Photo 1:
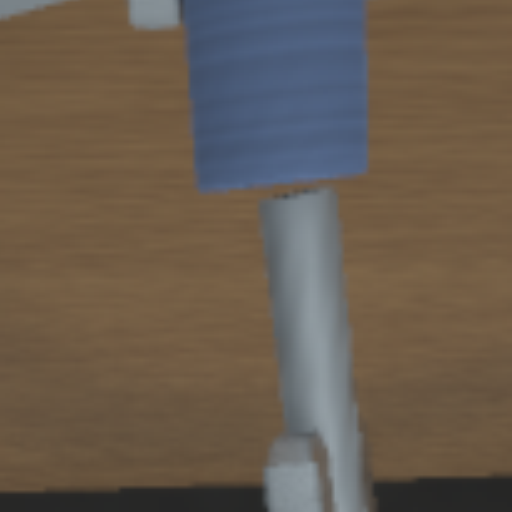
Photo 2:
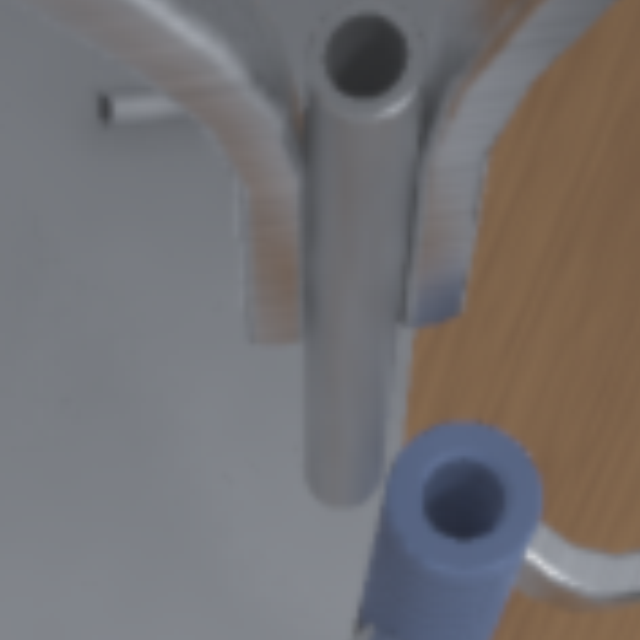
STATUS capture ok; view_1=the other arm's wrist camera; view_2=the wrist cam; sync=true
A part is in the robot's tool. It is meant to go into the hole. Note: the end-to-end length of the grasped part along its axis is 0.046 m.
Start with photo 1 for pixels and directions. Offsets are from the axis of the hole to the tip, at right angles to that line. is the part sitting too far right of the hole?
yes
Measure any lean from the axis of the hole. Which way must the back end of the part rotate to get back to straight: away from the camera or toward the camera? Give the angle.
Toward the camera, 3°
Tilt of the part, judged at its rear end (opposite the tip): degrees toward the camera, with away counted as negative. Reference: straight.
-3°
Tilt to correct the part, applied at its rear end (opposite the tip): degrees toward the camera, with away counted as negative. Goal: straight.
3°
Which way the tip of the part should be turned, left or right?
It should be turned to the right.
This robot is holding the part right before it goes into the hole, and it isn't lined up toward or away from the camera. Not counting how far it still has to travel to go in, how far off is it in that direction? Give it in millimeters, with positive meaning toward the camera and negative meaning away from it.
-11.5 mm
